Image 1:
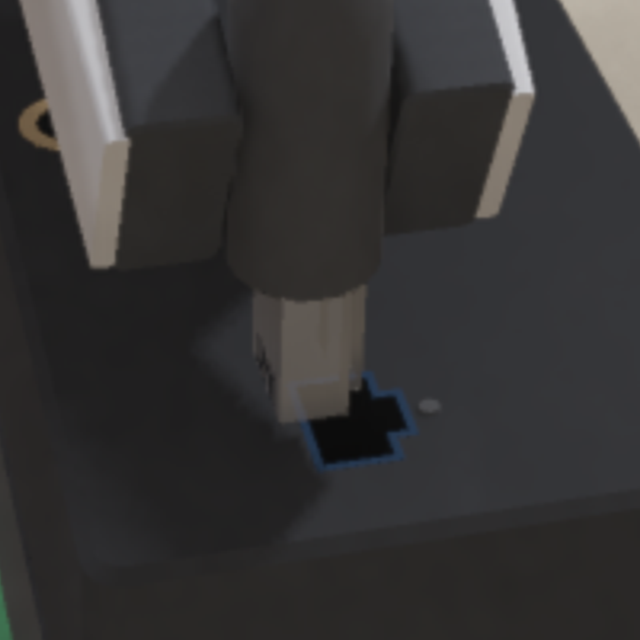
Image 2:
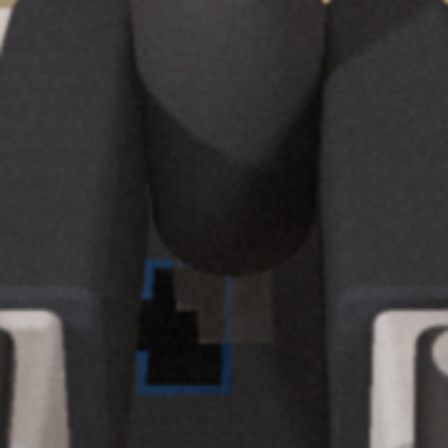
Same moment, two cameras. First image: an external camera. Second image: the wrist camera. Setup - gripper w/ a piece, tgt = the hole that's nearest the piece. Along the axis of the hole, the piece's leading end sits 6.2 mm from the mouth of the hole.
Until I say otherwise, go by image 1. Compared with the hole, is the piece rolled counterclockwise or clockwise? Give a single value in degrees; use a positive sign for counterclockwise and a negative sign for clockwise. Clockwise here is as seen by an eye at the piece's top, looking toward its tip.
1

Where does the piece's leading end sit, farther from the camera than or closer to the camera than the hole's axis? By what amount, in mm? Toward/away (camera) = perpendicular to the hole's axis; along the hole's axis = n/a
2 mm closer

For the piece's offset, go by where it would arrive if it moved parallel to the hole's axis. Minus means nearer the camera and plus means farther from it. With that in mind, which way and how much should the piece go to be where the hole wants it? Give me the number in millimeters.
+2 mm

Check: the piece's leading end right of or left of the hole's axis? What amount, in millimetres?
5 mm left

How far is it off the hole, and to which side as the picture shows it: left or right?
5 mm to the left

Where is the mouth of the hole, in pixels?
(344, 420)

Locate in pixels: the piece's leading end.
(299, 382)

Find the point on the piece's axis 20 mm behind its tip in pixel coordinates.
(304, 213)

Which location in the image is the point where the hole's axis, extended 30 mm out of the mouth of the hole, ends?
(355, 168)

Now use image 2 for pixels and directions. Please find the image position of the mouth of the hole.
(186, 325)

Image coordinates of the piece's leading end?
(237, 286)

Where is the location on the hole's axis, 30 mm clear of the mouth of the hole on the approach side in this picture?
(173, 155)

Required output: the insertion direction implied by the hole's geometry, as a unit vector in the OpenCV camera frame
[0.00, 0.69, 0.72]

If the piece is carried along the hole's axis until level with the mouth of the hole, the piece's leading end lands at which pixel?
(238, 317)

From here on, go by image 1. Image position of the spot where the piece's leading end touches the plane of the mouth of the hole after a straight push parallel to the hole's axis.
(297, 433)
